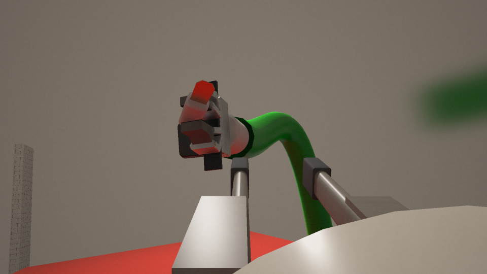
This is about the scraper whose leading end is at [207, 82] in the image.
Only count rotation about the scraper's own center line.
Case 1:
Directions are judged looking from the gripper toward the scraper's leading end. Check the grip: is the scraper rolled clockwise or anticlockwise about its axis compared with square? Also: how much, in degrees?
18 deg anticlockwise
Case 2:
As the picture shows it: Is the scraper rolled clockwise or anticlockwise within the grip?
clockwise
